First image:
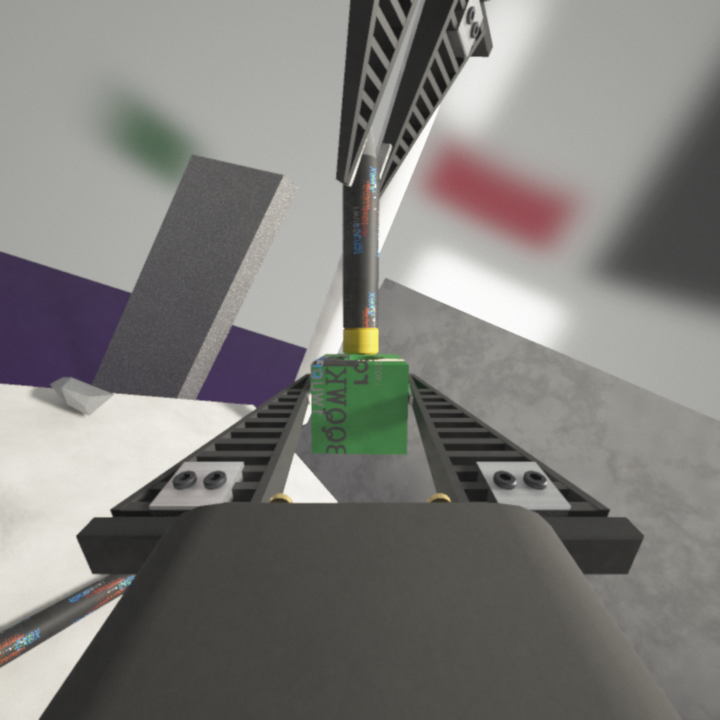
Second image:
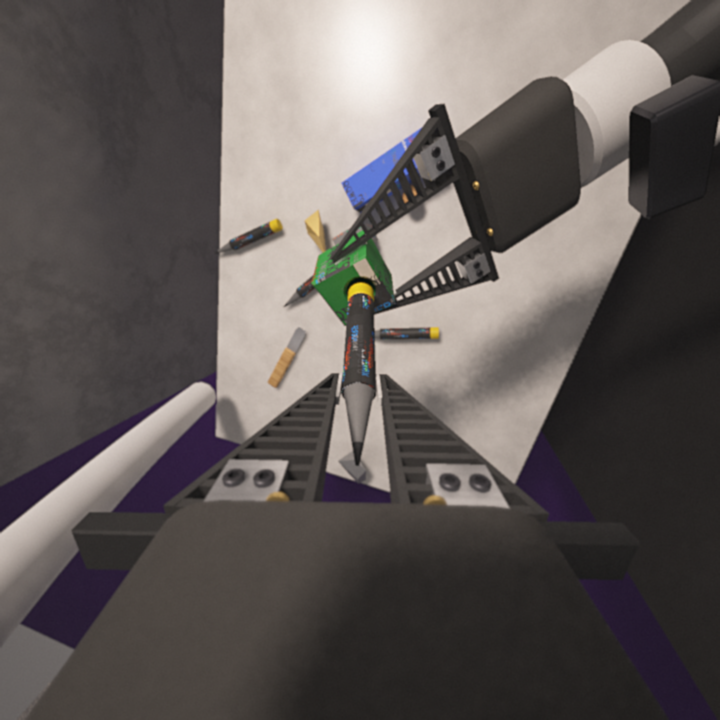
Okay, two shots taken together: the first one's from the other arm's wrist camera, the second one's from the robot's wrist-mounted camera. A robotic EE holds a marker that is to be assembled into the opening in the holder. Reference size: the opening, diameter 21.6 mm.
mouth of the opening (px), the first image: (360,357)
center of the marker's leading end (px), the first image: (360,353)
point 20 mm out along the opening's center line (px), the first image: (360,318)
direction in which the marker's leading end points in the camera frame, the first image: [-0.01, 1.00, 0.10]
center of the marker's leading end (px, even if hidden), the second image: (361,293)
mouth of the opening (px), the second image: (361,291)
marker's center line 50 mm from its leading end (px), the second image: (360,339)
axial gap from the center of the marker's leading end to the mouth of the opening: 2.3 mm
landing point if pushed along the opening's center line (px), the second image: (361,291)
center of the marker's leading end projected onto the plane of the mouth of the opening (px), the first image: (360,357)
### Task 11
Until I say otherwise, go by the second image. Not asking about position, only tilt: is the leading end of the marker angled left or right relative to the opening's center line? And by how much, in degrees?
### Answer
0.0°
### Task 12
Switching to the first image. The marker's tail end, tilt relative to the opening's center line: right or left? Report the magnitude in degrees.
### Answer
0.0°
